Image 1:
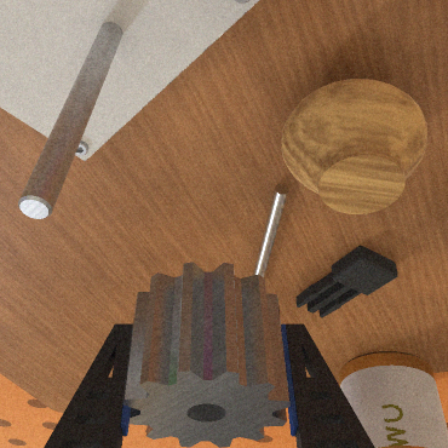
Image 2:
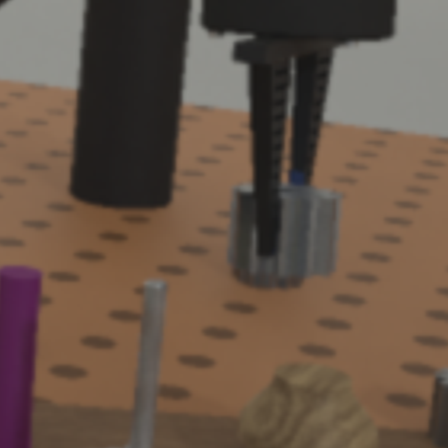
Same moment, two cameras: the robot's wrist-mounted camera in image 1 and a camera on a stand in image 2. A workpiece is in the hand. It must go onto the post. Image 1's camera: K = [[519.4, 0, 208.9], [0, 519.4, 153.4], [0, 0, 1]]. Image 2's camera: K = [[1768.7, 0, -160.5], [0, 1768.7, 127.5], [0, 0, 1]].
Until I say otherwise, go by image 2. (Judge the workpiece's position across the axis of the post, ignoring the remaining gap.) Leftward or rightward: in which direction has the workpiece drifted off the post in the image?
Rightward

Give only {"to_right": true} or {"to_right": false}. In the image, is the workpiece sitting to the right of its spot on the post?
{"to_right": true}

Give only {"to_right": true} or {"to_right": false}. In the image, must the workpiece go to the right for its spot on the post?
{"to_right": false}

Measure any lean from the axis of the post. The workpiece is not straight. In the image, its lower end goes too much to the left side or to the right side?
right

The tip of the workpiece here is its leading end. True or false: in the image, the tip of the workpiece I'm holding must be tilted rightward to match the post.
False

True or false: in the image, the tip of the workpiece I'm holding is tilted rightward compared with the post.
True

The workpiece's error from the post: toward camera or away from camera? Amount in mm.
Away from camera, 26.0 mm.

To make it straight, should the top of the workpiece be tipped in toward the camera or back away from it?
It should be tipped 4.9 degrees in toward the camera.
